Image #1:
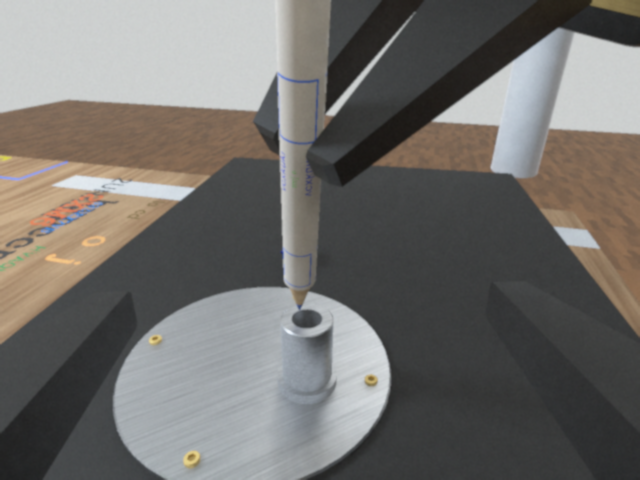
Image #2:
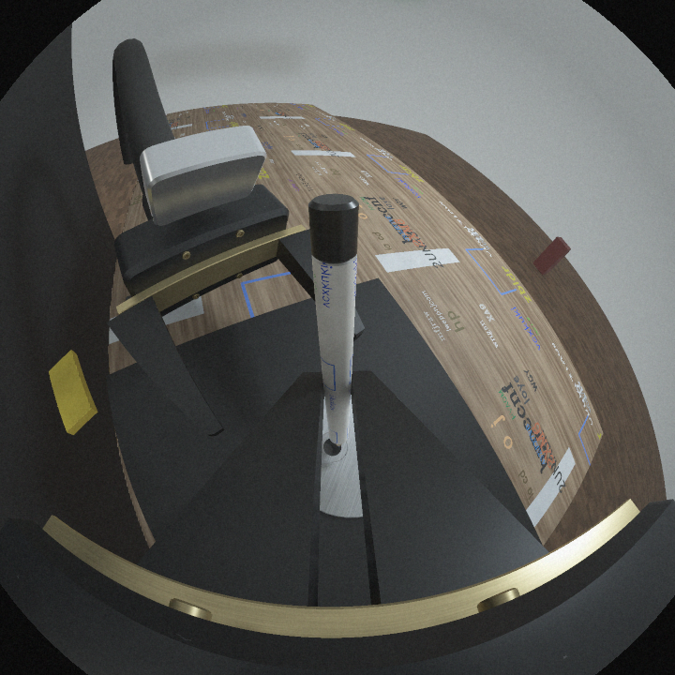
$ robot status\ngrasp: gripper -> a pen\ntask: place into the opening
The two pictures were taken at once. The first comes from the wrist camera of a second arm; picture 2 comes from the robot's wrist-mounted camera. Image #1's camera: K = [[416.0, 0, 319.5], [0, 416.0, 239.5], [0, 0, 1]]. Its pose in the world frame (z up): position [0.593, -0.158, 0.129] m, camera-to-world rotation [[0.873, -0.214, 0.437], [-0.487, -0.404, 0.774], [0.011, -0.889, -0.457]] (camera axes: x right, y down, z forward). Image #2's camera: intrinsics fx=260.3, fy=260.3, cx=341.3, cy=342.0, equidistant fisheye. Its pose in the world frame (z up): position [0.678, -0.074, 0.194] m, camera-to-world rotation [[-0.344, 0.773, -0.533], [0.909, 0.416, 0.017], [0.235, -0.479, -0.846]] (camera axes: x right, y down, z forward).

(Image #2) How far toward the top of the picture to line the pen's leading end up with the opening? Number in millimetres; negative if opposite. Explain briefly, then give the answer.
Leading end at (338, 446), opening at (332, 447)
Gap along the axis ≈ 3.0 mm
Pushed straight in, it lands at (337, 446)
Its miss has a component of 0.5 px toward the top of the picture
Scale that way ≈ 1.57 px/mm
Offset = 0.5 / 1.57 = 0.3 mm
So: -0.3

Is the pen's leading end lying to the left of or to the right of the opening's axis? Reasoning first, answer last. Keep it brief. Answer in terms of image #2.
Leading end at (338, 446), opening at (332, 447)
Gap along the axis ≈ 3.0 mm
Pushed straight in, it lands at (337, 446)
Its miss has a component of 5.4 px right
Scale that way ≈ 1.59 px/mm
Offset = 5.4 / 1.59 = 3.4 mm
So: Right

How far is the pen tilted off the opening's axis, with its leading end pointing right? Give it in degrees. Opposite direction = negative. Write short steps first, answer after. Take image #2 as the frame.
Leading end at (338, 446)
50 mm back along its center line: (337, 408)
If it were straight, that would be at (365, 432)
The difference has a component of 25.4 px left
At about 2.22 px/mm, that's 25.4 / 2.22 = 11.4 mm
Its rear end leans asin(11.4 / 50) = 13° that way, so its leading end points right
So: 13

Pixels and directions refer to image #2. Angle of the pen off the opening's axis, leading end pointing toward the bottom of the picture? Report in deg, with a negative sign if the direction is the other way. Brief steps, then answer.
Leading end at (338, 446)
50 mm back along its center line: (337, 408)
If it were straight, that would be at (365, 432)
The difference has a component of 24.7 px toward the top of the picture
At about 2.21 px/mm, that's 24.7 / 2.21 = 11.2 mm
Its rear end leans asin(11.2 / 50) = 13° that way, so its leading end points toward the bottom of the picture
So: 13

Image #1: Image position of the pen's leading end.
(299, 308)

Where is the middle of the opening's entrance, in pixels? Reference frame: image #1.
(307, 318)

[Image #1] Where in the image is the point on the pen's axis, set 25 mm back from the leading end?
(300, 264)

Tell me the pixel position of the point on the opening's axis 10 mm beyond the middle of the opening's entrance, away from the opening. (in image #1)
(306, 296)

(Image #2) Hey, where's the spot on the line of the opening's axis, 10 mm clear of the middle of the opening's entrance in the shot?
(336, 445)

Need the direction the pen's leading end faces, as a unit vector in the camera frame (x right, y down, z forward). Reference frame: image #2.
[0.00, 0.67, 0.74]

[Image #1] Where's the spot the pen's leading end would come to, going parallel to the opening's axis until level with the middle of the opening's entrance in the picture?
(299, 315)

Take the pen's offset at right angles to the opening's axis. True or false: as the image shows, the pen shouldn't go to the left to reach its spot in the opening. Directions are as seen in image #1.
True

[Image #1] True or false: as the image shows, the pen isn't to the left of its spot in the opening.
False
